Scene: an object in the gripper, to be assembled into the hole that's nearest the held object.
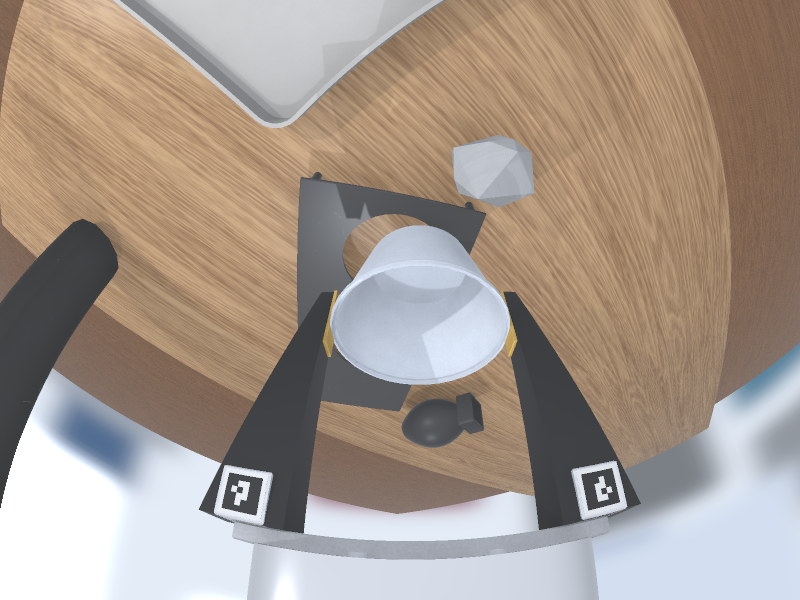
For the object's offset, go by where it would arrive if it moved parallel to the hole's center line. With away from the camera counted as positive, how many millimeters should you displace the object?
9 mm
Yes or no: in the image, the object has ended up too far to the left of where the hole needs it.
No
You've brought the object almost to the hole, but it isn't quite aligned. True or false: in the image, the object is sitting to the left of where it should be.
False
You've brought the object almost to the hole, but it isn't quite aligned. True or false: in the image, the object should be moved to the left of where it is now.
True
